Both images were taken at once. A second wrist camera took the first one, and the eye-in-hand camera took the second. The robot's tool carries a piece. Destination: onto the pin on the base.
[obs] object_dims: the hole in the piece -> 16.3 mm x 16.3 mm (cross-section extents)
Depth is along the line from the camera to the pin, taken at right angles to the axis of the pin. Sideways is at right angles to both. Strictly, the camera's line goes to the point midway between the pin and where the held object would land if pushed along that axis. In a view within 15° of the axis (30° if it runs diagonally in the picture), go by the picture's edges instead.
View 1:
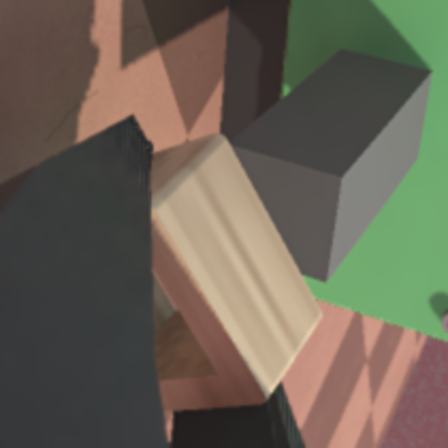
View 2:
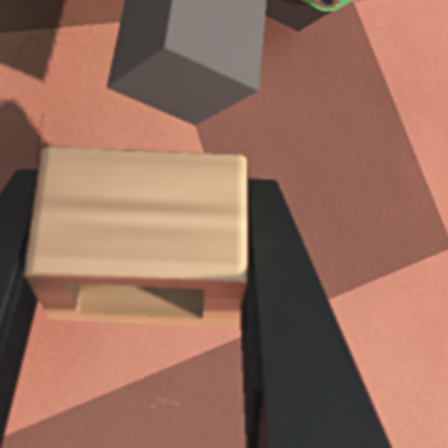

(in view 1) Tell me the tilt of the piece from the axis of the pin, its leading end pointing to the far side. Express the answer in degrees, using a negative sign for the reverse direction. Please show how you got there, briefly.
If it were straight, the piece would be seen about 42° from end-on
It's seen about 47° from end-on
Its back end leans 47 - 42 = 5° to the far side, so its leading end points to the near side
So: -5
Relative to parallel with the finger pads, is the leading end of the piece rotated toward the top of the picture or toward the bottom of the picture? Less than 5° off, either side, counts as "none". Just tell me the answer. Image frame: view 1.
none
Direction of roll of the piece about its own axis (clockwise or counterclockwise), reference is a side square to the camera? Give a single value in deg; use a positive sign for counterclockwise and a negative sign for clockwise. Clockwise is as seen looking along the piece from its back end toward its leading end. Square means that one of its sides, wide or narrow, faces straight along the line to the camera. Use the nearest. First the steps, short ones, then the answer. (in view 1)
Across its leading end, its midline runs from [140, 156] to [241, 330]
Square to the camera, that would run from [113, 175] to [272, 316]
So it's rolled about 26° clockwise
So: -26
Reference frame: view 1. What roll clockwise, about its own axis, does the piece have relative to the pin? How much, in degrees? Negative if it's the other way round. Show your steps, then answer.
Across its leading end, its midline runs from [140, 156] to [241, 330]
Matched to the pin, that would run from [192, 157] to [192, 324]
So it's rolled about 33° counterclockwise
So: -33
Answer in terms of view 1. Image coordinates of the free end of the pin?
[277, 214]
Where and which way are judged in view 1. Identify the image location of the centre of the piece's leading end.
[192, 246]
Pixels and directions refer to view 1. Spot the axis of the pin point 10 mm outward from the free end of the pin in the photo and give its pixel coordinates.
[241, 251]
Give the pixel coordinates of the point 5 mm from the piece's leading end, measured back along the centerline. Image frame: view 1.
[170, 270]
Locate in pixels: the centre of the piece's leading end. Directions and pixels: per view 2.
[146, 184]
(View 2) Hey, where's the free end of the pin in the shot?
[180, 89]
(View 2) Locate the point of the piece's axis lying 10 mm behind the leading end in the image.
[141, 262]
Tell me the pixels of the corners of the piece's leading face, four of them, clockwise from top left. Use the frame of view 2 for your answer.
[41, 144], [246, 153], [234, 217], [62, 210]
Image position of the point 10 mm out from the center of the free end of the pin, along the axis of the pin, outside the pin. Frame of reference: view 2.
[170, 157]
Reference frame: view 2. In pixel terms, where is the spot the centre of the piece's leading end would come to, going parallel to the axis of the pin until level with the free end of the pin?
[160, 101]
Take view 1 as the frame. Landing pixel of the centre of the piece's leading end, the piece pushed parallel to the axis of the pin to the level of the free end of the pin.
[239, 202]
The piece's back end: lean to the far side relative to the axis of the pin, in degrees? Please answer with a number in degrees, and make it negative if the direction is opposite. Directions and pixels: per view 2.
3
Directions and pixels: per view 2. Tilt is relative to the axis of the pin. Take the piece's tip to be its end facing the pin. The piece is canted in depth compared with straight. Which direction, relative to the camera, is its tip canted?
Toward the camera
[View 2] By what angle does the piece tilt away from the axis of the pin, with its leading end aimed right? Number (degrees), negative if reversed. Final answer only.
-5
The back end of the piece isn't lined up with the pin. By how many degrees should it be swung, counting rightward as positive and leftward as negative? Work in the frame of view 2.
-5°
